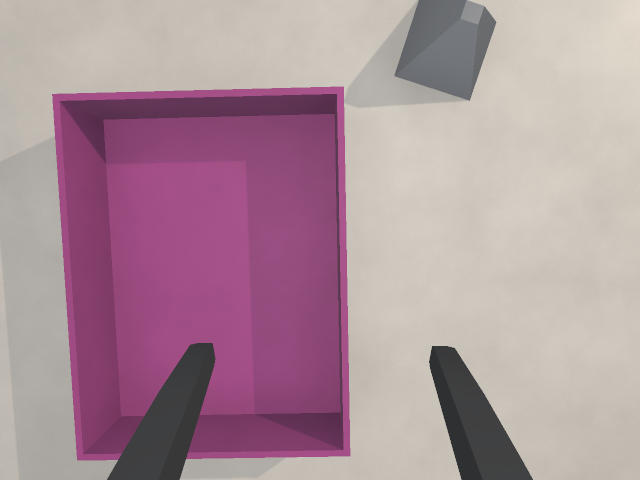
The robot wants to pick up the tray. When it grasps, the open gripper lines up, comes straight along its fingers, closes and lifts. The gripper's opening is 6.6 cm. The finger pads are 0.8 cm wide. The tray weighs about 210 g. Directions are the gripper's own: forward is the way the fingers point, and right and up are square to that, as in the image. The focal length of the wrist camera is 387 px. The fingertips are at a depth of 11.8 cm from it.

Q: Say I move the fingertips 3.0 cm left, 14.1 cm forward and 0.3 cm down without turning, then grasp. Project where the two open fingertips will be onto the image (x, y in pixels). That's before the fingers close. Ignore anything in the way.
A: [223, 189] and [328, 190]

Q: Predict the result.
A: A finger hits the tray on the way in.

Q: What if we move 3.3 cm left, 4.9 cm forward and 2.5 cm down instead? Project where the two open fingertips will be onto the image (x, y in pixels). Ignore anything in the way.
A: [175, 311] and [323, 313]

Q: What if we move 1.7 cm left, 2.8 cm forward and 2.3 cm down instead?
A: [195, 341] and [361, 343]

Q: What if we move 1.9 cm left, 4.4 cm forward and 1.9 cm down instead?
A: [201, 307] and [355, 309]

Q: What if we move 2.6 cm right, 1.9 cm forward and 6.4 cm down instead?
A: [303, 428] and [458, 430]

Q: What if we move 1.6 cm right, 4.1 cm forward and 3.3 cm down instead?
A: [284, 337] and [434, 339]

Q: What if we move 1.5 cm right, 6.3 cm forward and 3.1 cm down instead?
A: [285, 303] and [421, 304]

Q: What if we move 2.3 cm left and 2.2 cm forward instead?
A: [165, 305] and [351, 307]
